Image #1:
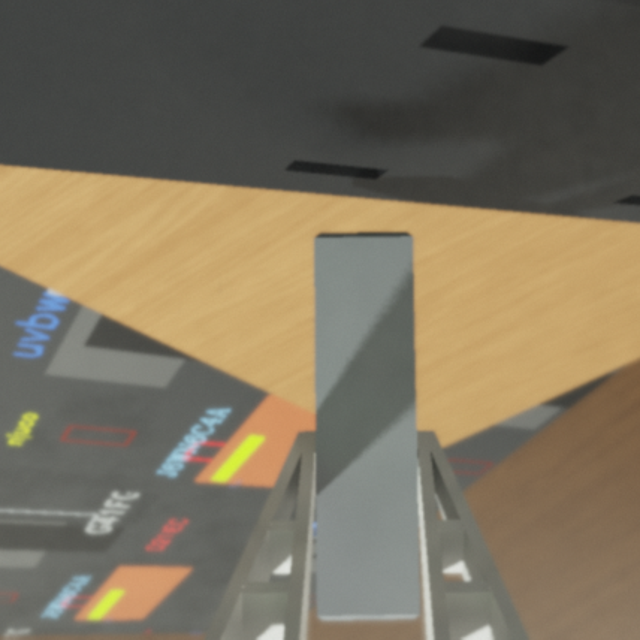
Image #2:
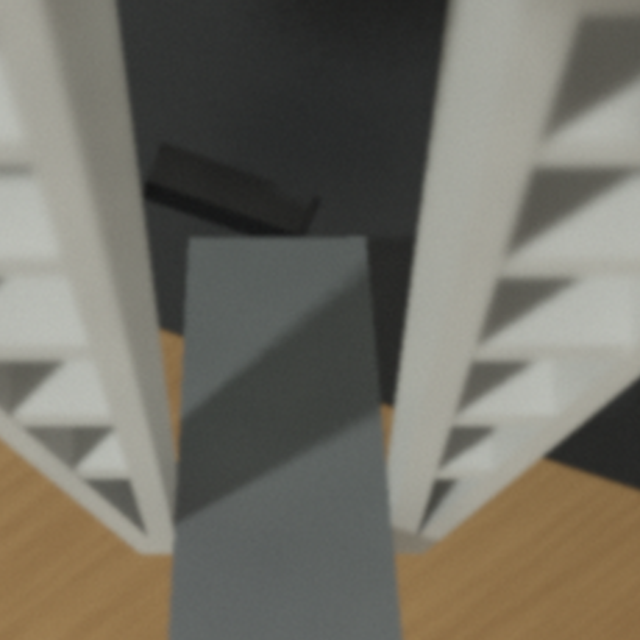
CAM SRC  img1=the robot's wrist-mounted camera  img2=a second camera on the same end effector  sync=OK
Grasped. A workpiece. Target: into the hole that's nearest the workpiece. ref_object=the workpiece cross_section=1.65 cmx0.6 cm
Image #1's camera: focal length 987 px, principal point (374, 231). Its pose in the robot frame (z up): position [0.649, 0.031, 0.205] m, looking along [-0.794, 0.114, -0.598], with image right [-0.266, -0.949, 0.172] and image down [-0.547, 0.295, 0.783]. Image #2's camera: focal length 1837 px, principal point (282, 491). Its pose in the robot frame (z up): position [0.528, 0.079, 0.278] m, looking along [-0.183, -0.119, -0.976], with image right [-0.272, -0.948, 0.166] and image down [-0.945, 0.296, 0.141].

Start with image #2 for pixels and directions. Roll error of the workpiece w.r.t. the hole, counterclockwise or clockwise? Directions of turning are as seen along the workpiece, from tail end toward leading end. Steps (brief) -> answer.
Across its leading end, its midline runs from (200, 260) to (353, 259)
Matched to the hole, that would run from (204, 235) to (347, 282)
So it's rolled about 21° counterclockwise
=> counterclockwise
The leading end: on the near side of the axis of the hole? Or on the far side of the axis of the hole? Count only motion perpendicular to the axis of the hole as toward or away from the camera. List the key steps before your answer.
Image #2: leading end at (277, 259), hole at (231, 198)
Image #1: leading end at (363, 233), hole at (336, 170)
Let g be the gap along the axis, d the offset away from image #2's camera, and s the offset to the right in image #2
s ≈ 4.6 mm
In image #2 it looks 5.6 mm out along the axis: 0.41 g + 0.91 d - 0.03 s = 5.6
In image #1 it looks 10.7 mm out along the axis: 0.96 g + 0.28 d = 10.7
Solving: g = 10.7 mm, d = 1.5 mm
=> far side
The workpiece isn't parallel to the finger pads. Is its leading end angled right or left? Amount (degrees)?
left, 1 degree
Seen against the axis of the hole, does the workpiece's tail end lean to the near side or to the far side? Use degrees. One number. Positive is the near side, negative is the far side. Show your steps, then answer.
Leading end at (277, 259)
50 mm back along its center line: (284, 616)
If it were straight, that would be at (279, 563)
The difference has a component of 54.8 px to the far side
At about 11.09 px/mm, that's 54.8 / 11.09 = 4.9 mm
Its tail end leans asin(4.9 / 50) = 6° that way, so its leading end points to the near side
=> -6
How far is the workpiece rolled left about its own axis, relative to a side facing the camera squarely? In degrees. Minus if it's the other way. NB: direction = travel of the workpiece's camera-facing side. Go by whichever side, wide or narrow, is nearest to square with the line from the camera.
-1
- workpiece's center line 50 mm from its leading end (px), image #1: (367, 536)
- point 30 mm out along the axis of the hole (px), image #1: (336, 346)
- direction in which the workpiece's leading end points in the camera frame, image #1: [-0.01, -0.99, 0.12]
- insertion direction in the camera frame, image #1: [-0.01, -0.98, 0.22]
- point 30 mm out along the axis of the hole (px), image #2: (225, 341)
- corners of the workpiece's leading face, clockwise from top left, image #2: (199, 241), (354, 240), (353, 277), (200, 278)
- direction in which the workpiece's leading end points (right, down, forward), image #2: [-0.01, -0.62, 0.78]
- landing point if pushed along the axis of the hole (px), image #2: (276, 212)
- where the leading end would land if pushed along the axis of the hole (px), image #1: (363, 172)
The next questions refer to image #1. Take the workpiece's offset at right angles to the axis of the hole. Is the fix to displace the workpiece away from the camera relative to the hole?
No
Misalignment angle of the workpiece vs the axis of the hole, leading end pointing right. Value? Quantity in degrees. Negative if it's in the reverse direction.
0
